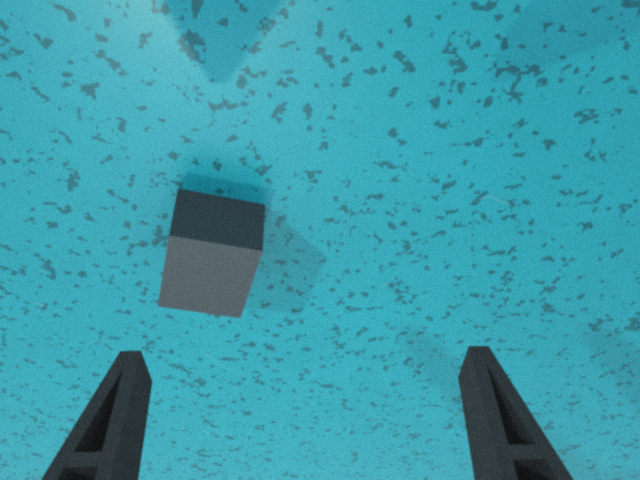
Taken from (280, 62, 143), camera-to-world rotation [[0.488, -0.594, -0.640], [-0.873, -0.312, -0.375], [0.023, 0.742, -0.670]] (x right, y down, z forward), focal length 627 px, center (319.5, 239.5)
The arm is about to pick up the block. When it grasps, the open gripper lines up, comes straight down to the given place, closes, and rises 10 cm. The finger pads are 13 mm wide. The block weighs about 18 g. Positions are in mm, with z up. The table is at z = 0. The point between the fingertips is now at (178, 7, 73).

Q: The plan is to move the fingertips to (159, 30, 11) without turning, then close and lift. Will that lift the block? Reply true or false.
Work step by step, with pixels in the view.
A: Open fingertips: (83, 183) and (319, 182)
Their height above the table: 11 mm
Way in: clear.
Between the pads: nothing. They close 6 mm to the side of it.
Answer: false

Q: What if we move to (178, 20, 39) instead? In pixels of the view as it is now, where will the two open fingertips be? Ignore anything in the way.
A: (117, 226) and (395, 224)

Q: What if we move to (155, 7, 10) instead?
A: (157, 215) and (378, 214)

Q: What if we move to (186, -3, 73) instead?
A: (201, 359) and (520, 355)
